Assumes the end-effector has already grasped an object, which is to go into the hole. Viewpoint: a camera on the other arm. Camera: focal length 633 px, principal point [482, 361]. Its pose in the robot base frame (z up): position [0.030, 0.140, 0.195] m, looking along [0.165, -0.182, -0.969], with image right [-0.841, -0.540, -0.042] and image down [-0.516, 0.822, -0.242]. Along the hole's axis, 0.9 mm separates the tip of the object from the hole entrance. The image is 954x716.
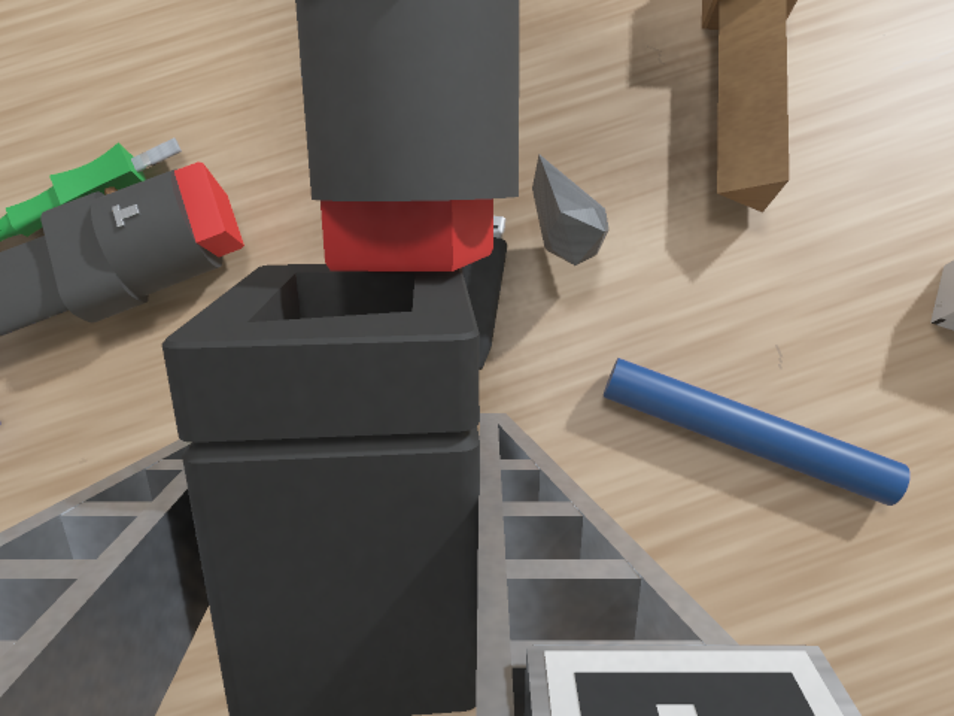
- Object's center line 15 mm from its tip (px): [415, 129]
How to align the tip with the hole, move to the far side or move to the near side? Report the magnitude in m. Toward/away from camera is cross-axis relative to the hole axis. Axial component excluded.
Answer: Near side, 0.011 m
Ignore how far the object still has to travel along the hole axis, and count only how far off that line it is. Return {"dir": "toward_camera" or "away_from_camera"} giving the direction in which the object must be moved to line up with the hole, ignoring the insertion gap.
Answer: {"dir": "toward_camera"}
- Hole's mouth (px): [345, 291]
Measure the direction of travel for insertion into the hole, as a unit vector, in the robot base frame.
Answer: [-0.43, 0.71, -0.55]
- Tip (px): [420, 261]
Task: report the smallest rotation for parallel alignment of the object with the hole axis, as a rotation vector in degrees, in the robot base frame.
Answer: [-3, -2, 0]
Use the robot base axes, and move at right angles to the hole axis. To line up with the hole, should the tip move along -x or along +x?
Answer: +x
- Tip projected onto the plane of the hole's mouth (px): [420, 268]
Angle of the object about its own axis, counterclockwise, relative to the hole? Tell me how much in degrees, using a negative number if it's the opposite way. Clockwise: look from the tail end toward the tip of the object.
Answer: -20
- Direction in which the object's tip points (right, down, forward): [0.01, 0.96, 0.28]
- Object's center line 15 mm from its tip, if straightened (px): [415, 128]
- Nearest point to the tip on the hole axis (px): [344, 283]
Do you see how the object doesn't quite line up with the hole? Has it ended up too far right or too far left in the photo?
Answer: It's ended up too far right.
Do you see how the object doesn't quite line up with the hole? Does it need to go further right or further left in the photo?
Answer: It needs to go further left.
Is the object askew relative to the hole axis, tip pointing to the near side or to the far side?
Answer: Near side
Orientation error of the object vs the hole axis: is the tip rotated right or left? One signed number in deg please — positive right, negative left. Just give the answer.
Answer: 0
